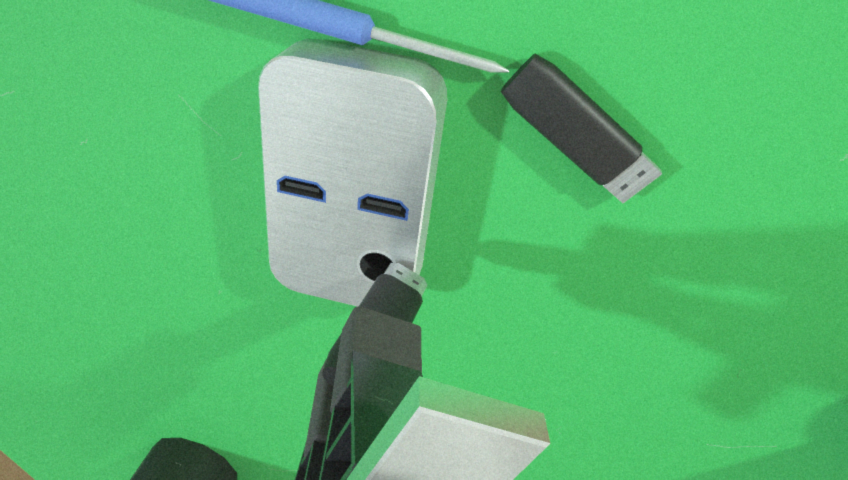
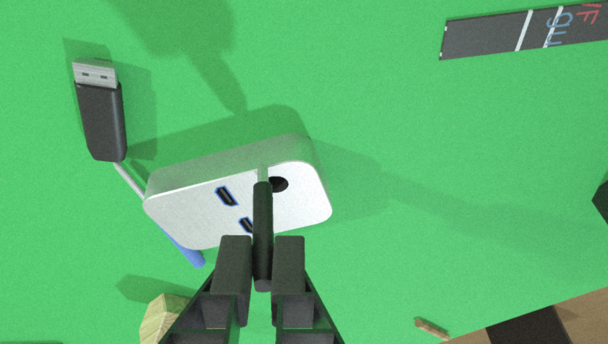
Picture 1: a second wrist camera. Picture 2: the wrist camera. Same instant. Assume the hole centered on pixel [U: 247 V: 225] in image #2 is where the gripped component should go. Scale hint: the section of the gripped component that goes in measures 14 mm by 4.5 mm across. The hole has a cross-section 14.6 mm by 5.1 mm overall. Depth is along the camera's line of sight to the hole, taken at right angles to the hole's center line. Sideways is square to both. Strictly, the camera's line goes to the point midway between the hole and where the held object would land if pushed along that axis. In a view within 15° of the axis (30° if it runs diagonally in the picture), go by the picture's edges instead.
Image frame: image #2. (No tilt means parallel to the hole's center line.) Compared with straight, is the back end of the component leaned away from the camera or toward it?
Away from the camera
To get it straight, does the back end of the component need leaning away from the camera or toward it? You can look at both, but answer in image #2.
Toward the camera
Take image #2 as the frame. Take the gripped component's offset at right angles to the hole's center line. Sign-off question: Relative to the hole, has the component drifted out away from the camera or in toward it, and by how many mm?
In toward the camera, 43.7 mm
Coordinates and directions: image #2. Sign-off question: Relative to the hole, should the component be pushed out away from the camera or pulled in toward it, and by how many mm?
Out away from the camera, 43.7 mm
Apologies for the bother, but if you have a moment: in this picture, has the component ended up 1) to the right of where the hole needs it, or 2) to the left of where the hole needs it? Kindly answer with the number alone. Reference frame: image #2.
1
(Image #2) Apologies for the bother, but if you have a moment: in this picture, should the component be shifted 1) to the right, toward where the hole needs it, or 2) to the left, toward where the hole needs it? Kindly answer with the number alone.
2
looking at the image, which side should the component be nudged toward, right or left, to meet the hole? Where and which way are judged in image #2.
left
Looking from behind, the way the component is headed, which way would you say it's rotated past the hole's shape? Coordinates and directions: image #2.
Clockwise.
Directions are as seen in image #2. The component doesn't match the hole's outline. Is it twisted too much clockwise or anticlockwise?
clockwise
